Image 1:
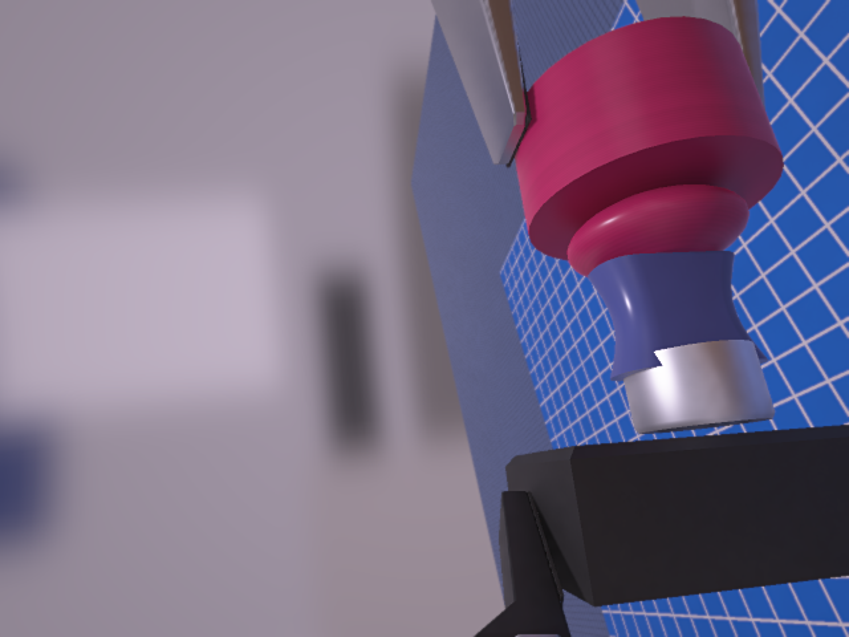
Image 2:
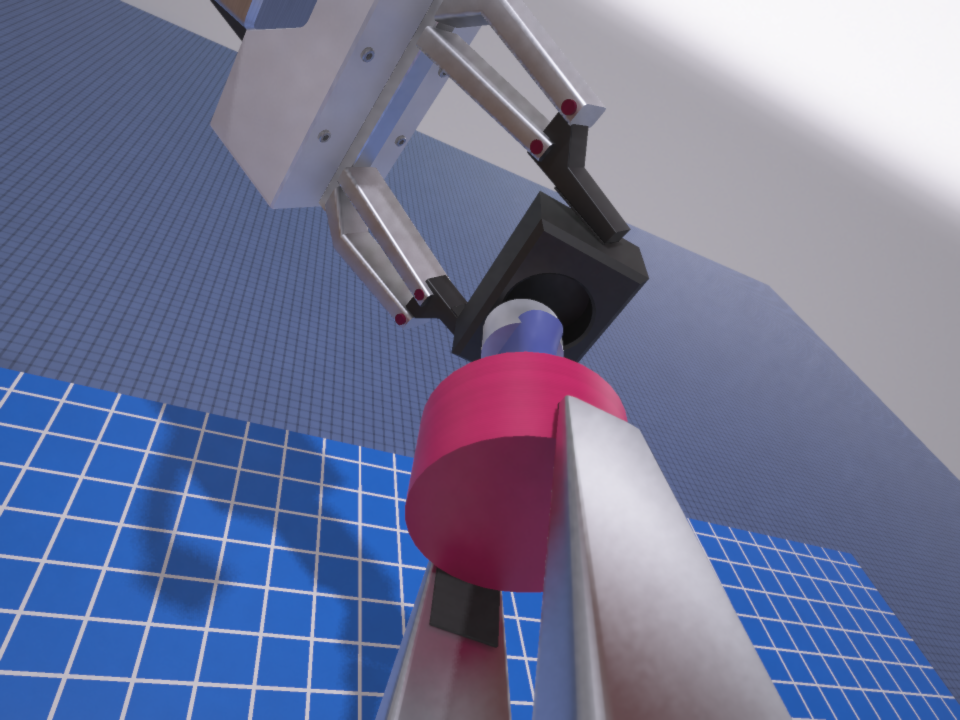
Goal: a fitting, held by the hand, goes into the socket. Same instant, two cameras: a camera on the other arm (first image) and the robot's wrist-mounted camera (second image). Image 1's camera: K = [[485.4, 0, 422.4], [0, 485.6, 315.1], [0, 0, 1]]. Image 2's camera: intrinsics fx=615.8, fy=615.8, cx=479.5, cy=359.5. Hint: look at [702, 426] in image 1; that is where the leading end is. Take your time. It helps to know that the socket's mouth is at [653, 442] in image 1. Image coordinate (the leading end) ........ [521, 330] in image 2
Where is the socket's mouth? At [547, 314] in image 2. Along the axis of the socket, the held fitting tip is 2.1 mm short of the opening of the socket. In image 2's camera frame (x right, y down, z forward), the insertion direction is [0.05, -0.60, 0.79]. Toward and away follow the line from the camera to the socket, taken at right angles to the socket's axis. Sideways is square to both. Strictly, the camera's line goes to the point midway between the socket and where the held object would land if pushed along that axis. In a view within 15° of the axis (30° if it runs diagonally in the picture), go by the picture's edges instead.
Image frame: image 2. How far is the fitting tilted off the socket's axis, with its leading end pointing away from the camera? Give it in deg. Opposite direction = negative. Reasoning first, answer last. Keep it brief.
If it were straight, the fitting would be seen about 34° from end-on
It's seen about 34° from end-on
Its rear end leans 34 - 34 = 0°
=> 0
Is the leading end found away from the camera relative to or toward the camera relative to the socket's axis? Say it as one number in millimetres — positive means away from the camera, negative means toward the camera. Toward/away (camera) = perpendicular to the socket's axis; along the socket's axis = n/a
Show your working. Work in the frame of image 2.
Image 2: leading end at [521, 330], socket at [547, 314]
Image 1: leading end at [702, 426], socket at [653, 442]
Let g be the gap along the axis, d the offset away from image 2's camera, and s the offset to the right in image 2
s ≈ -8.4 mm
In image 2 it looks 4.5 mm out along the axis: 0.55 g + 0.84 d + 0.03 s = 4.5
In image 1 it looks 2.1 mm out along the axis: 1.0 g - 0.02 d - 0.01 s = 2.1
Solving: g = 2.1 mm, d = 4.3 mm
=> 4.3
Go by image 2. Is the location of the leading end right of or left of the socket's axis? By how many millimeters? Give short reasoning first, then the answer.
Leading end at [521, 330], socket at [547, 314]
Gap along the axis ≈ 2.1 mm
Pushed straight in, it lands at [521, 326]
Its miss has a component of 26.1 px left
Scale that way ≈ 3.11 px/mm
Offset = 26.1 / 3.11 = 8.4 mm
=> left, 8.4 mm
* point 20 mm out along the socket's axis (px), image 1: [632, 348]
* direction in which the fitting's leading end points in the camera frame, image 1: [0.09, 0.95, -0.31]
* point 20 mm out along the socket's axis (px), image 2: [549, 352]
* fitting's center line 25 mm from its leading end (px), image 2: [522, 378]
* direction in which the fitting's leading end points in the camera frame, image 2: [0.05, -0.60, 0.80]
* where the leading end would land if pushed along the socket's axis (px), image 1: [705, 437]
